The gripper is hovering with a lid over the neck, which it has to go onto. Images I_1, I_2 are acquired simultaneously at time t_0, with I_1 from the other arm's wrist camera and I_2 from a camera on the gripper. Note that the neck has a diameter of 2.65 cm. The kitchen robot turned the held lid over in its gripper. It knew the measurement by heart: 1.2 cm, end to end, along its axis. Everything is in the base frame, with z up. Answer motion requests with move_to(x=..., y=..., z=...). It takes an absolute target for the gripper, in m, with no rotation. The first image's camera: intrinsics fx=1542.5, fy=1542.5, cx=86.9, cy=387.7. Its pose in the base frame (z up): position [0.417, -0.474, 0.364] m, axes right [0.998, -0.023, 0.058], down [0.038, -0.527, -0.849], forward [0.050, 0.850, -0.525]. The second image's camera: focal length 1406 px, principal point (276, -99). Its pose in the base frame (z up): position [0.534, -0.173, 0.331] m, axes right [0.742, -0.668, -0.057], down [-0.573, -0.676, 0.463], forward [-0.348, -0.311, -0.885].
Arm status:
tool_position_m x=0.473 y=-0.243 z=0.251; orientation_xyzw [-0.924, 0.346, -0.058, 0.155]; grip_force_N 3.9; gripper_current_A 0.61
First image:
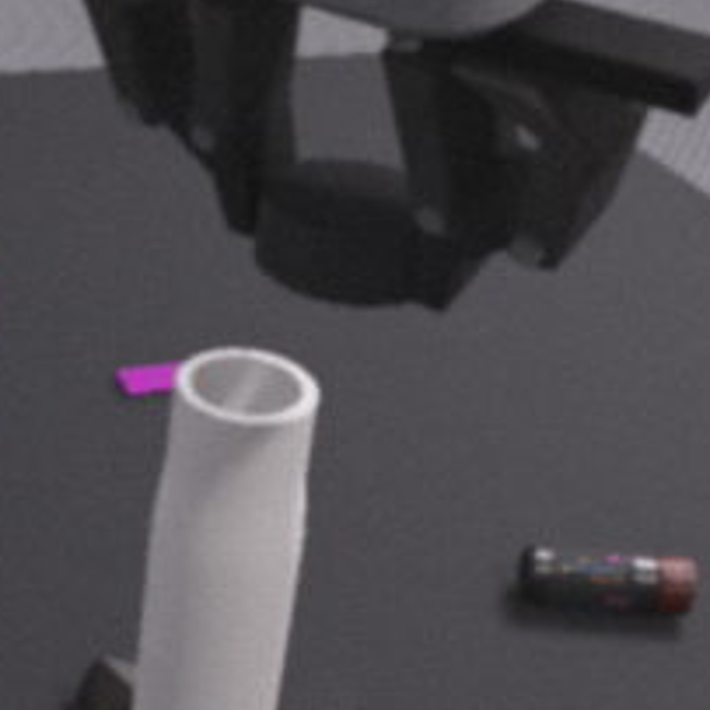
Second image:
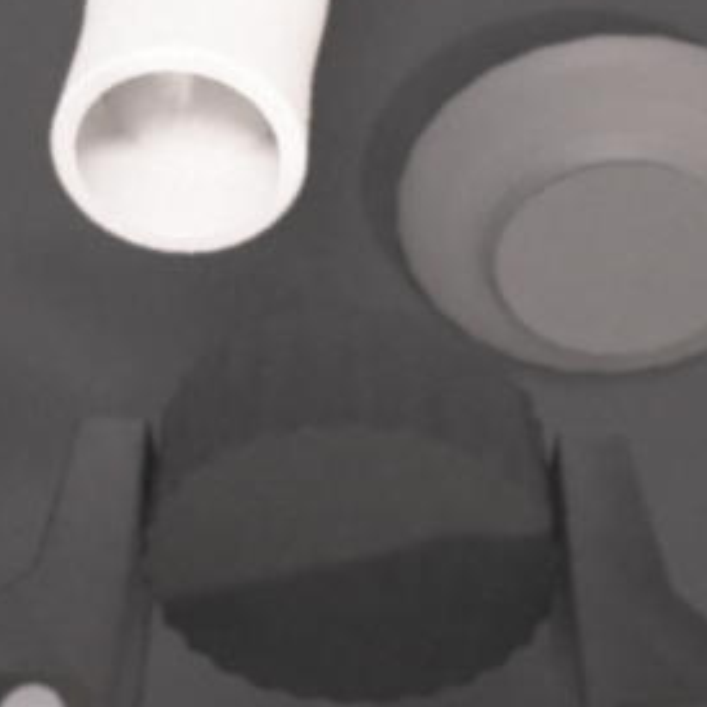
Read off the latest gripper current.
0.61 A

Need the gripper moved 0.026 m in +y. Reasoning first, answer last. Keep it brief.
Now at x=0.473 y=-0.243 z=0.251
Move by x=0.000 y=0.026 z=0.000
x: 0.473 + 0.000 = 0.473
y: -0.243 + 0.026 = -0.217
z: 0.251 + 0.000 = 0.251
Final answer: move_to(x=0.473, y=-0.217, z=0.251)
